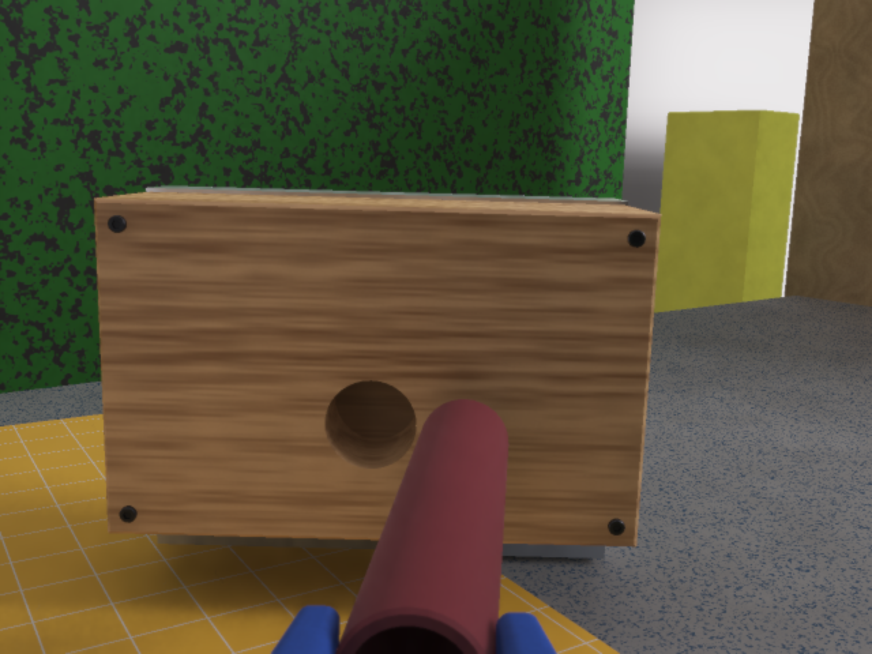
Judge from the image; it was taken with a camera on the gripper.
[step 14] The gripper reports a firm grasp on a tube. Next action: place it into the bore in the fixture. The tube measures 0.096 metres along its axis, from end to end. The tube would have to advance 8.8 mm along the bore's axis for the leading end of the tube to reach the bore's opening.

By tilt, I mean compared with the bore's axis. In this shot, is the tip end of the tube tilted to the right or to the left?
It's tilted to the right.

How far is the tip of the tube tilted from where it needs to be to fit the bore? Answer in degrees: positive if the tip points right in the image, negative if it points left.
+5.6°

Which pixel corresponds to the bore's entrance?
(370, 425)

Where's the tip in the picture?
(464, 441)

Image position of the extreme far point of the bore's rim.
(368, 468)

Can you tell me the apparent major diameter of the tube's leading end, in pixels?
88 px

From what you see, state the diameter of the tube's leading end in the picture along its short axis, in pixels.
84 px

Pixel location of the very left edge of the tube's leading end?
(420, 437)

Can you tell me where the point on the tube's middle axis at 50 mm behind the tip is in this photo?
(444, 532)

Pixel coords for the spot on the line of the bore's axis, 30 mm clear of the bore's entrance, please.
(360, 468)

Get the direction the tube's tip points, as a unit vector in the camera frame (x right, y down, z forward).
[0.10, -0.18, 0.98]

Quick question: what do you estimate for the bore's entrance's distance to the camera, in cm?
21.0 cm

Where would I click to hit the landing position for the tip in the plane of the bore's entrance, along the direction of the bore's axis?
(463, 430)
